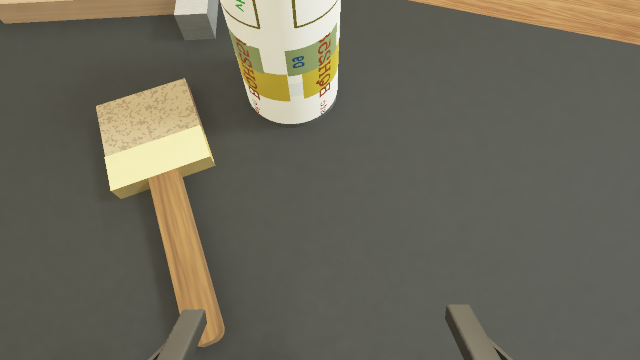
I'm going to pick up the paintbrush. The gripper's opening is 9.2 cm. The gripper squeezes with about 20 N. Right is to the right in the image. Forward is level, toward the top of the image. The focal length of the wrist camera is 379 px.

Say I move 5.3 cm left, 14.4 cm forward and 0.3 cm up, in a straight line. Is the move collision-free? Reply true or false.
false

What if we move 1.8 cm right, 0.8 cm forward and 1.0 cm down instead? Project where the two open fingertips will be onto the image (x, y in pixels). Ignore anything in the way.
(258, 298) and (479, 294)

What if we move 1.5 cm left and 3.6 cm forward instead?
(182, 228) and (398, 224)

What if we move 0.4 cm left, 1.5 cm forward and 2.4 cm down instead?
(216, 287) and (415, 284)
